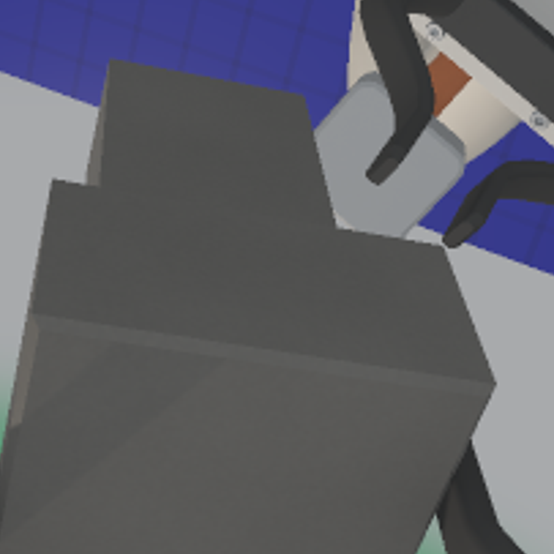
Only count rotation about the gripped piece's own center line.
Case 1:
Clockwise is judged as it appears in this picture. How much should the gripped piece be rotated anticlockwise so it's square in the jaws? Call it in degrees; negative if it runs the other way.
13
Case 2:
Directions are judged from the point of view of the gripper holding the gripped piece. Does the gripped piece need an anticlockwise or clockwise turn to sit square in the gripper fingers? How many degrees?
13° anticlockwise
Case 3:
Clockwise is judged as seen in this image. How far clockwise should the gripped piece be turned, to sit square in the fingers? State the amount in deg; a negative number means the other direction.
-13
